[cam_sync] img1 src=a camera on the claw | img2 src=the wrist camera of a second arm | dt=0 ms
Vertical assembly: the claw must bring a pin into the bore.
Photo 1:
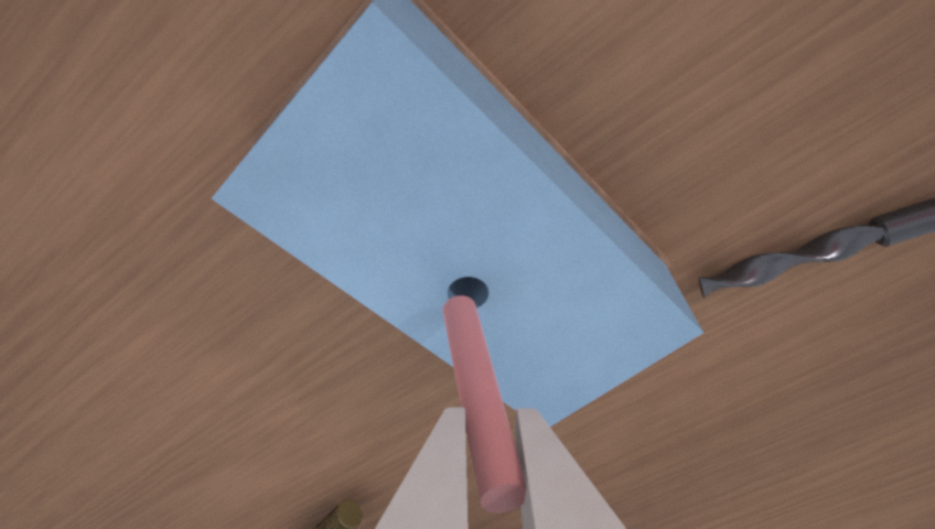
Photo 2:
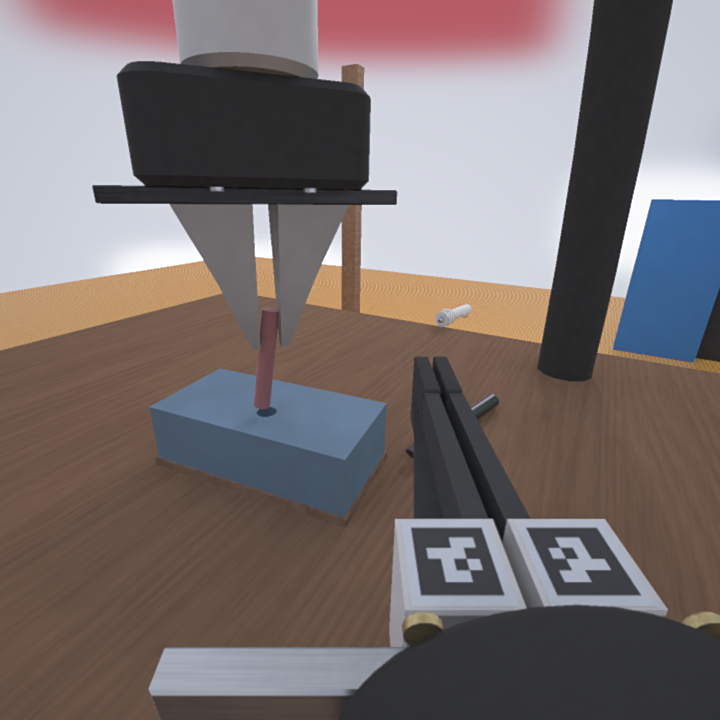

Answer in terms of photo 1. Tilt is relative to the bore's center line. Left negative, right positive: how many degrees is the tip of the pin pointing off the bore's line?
-8°
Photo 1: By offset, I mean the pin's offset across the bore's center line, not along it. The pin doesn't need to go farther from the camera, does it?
No, it doesn't.
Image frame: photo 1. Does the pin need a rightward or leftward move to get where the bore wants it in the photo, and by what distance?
Rightward, 2.1 mm
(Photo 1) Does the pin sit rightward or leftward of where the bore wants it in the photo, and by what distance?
Leftward, 2.1 mm
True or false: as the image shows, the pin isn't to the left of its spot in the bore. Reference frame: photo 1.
False
